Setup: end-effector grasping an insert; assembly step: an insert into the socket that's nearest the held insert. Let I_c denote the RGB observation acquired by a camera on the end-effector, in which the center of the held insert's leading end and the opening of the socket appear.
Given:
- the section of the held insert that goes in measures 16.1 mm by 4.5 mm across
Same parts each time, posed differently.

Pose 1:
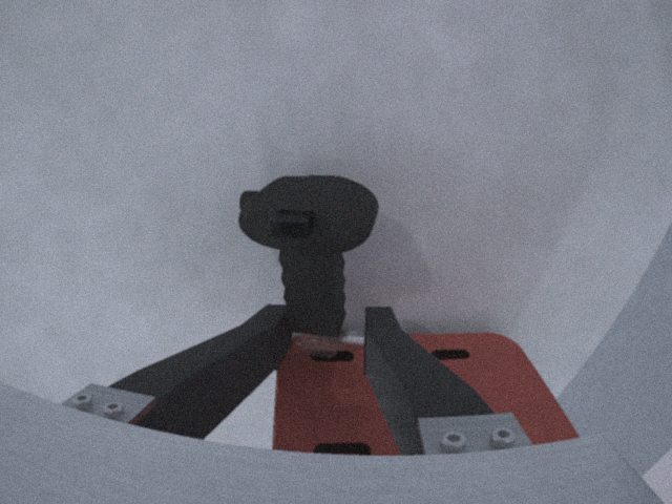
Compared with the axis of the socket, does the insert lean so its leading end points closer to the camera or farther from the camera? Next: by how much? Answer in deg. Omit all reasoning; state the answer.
farther, 2°
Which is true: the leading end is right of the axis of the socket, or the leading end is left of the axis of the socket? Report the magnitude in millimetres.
left, 5 mm
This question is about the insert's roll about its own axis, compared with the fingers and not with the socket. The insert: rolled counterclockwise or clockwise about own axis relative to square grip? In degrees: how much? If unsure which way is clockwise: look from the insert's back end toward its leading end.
clockwise, 8°
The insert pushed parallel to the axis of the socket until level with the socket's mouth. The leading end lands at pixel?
[320, 355]

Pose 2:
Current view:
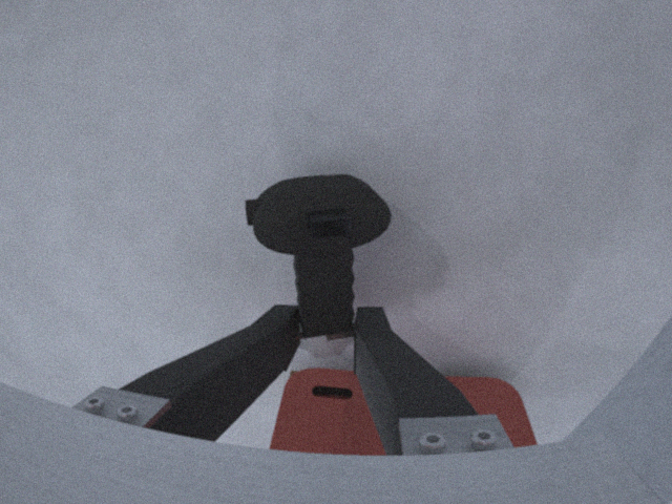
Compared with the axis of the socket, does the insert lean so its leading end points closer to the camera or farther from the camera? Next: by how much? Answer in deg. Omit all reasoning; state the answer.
0°
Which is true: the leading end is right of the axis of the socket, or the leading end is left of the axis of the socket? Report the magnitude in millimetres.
left, 3 mm
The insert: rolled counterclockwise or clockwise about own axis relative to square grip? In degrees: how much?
counterclockwise, 16°
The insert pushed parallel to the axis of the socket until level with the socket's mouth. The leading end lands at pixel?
[325, 391]

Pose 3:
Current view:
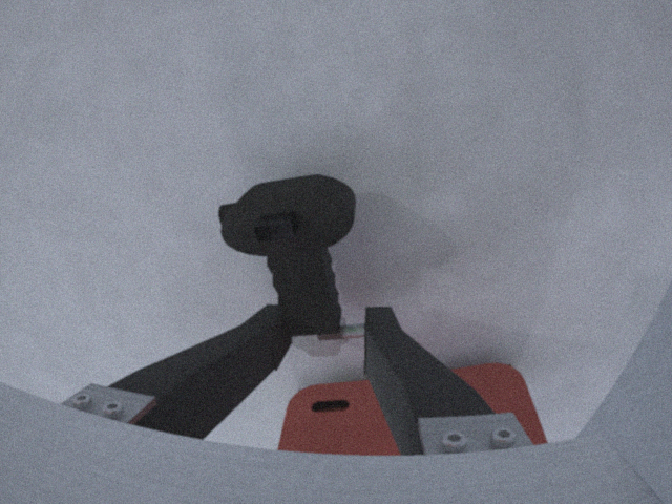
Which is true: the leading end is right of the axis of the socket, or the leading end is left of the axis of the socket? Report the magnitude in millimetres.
right, 5 mm
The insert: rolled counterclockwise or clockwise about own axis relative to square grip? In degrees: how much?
0°
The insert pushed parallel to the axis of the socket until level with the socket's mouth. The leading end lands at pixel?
[340, 405]

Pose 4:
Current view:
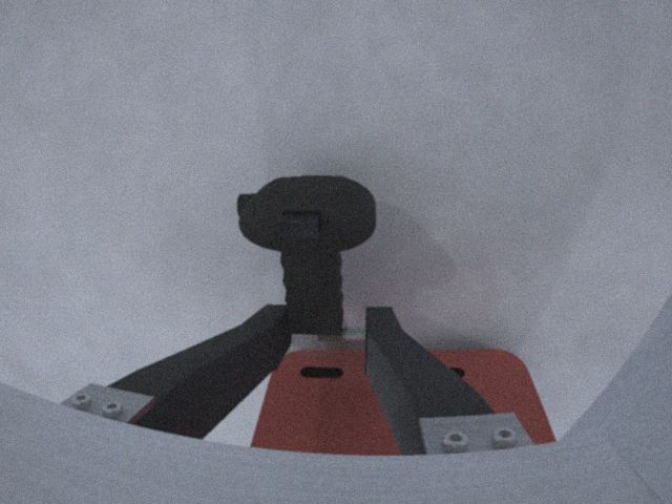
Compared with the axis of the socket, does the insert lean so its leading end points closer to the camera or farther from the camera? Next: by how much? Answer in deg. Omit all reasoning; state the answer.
0°
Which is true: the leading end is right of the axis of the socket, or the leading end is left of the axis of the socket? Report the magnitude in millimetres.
0 mm
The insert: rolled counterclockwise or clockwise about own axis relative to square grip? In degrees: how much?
0°
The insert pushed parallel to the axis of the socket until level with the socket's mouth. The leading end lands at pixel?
[321, 372]

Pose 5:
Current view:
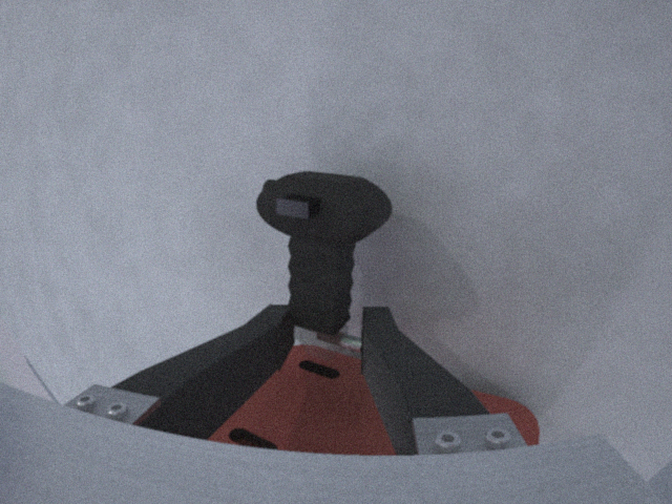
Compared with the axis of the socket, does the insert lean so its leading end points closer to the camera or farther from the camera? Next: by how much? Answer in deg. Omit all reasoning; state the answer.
0°
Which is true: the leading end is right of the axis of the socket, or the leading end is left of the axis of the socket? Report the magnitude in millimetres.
0 mm
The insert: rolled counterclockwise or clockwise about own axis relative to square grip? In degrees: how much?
clockwise, 21°
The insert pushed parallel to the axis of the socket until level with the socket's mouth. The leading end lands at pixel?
[318, 369]

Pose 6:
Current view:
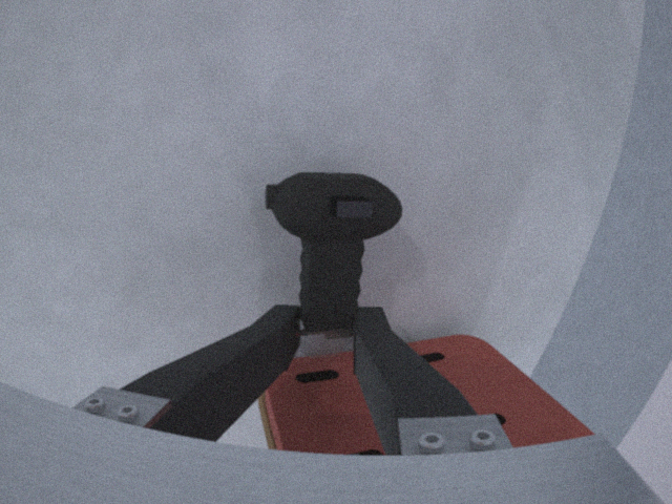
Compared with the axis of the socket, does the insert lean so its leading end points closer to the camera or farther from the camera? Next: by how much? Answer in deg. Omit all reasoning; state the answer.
0°
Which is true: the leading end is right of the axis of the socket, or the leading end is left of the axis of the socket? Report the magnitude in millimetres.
right, 2 mm
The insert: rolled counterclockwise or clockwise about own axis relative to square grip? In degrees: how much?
counterclockwise, 22°
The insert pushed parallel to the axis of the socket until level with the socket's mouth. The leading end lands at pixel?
[323, 374]

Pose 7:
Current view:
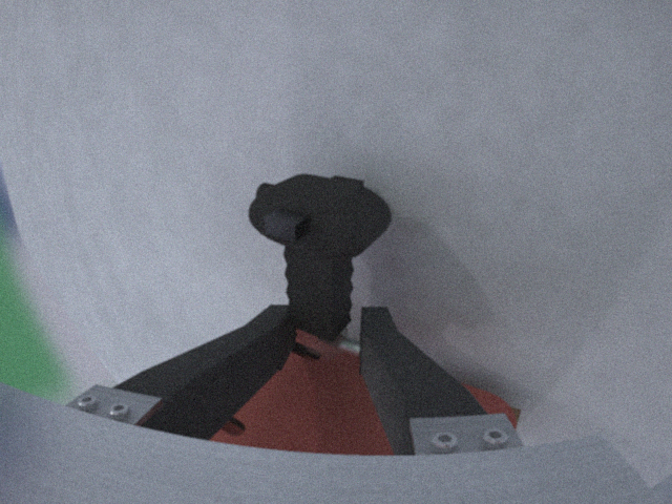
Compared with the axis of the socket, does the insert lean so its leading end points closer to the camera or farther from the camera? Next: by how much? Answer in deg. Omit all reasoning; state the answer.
farther, 2°
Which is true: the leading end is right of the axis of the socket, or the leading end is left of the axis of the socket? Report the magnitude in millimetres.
right, 8 mm
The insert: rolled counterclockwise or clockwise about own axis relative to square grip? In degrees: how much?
clockwise, 26°
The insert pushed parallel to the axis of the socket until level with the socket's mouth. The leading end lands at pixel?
[321, 359]
